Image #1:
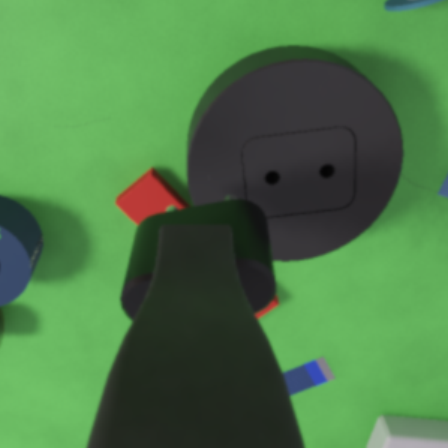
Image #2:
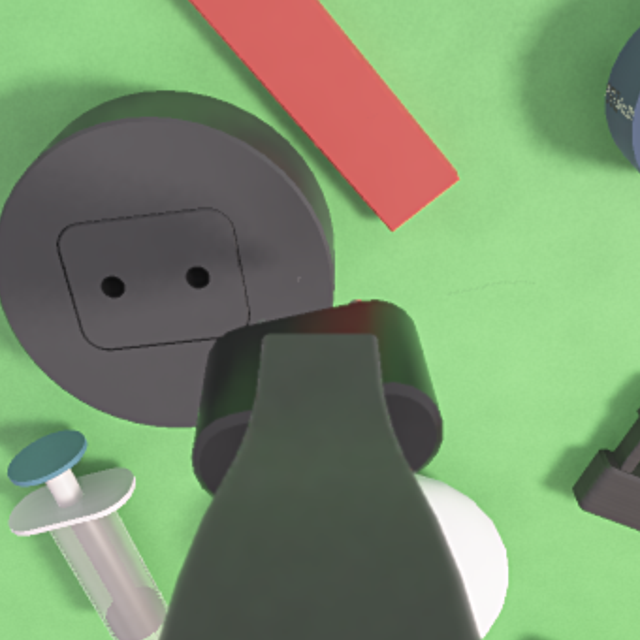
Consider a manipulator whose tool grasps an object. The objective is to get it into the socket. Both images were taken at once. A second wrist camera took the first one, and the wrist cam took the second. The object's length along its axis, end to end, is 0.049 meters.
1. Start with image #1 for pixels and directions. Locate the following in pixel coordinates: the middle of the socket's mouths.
(299, 174)
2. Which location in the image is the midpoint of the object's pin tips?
(201, 205)
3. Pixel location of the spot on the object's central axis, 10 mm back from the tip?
(201, 220)
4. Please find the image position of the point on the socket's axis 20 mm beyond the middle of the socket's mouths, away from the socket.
(310, 199)
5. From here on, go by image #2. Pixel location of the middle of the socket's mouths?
(155, 282)
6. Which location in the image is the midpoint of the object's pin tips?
(310, 318)
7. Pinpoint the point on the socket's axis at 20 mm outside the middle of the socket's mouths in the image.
(139, 324)
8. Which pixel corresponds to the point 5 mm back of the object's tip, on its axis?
(310, 328)
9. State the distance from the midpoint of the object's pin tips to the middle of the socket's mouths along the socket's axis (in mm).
20.5 mm
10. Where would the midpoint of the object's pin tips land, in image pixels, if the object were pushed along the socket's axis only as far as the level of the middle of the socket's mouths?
(312, 275)
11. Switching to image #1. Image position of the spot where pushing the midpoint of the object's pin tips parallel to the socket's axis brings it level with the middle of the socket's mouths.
(200, 179)
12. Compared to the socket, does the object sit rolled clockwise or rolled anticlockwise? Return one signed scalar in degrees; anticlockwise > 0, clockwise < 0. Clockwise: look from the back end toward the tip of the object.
5
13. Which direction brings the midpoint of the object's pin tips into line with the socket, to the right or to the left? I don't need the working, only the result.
right
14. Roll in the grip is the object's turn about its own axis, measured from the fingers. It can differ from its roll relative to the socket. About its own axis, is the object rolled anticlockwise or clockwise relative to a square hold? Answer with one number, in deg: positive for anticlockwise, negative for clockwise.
13
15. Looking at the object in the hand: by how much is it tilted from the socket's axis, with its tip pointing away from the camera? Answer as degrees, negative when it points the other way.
-1
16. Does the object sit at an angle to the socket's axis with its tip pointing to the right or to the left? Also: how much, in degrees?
right, 3°
